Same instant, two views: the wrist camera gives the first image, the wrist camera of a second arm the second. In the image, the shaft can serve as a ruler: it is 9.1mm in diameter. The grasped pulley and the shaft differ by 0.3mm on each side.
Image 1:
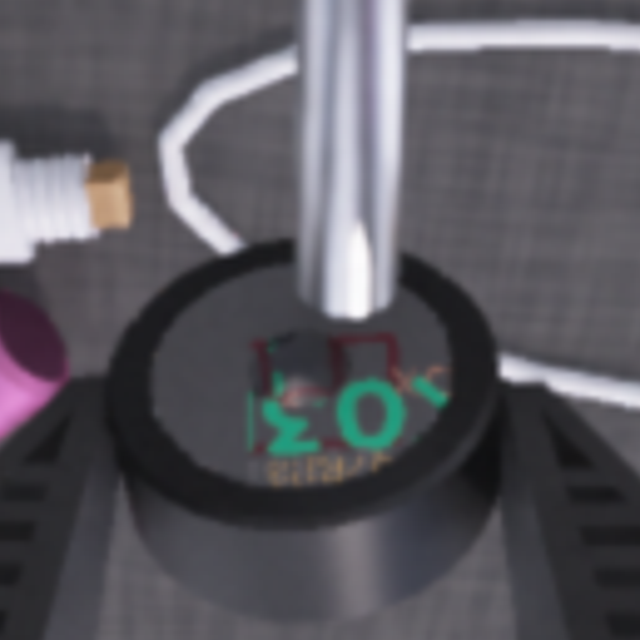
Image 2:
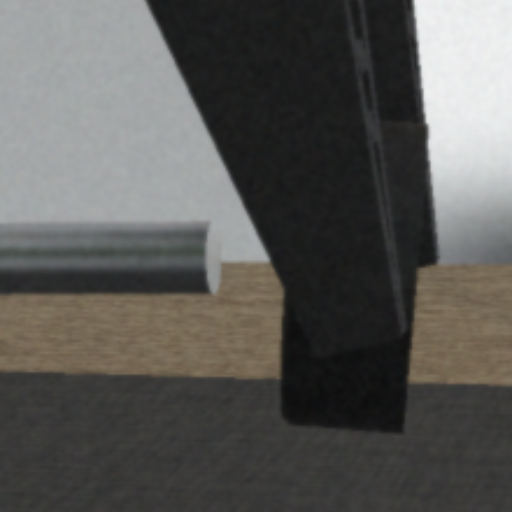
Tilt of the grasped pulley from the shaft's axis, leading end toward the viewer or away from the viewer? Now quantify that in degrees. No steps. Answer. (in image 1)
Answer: 6° toward
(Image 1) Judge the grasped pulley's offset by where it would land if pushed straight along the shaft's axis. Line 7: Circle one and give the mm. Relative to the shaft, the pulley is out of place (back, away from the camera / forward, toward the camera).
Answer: Back, away from the camera, 1.0 mm
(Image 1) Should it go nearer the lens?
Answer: Yes
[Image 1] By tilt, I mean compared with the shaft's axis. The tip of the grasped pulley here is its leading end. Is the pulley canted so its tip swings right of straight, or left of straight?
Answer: Left
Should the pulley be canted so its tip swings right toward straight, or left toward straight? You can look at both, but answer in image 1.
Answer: Right
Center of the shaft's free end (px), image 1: (346, 282)
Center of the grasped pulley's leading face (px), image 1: (299, 367)
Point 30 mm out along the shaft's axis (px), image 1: (340, 516)
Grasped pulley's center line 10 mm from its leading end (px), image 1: (309, 436)
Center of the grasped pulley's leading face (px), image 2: (294, 272)
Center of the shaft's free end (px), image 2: (213, 257)
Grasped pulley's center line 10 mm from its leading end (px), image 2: (376, 278)
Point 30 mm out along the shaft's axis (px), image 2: (453, 256)
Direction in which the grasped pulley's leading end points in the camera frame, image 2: [-0.99, -0.08, 0.06]
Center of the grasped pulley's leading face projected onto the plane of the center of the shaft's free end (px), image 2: (207, 272)
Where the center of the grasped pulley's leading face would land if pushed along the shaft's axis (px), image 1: (300, 275)
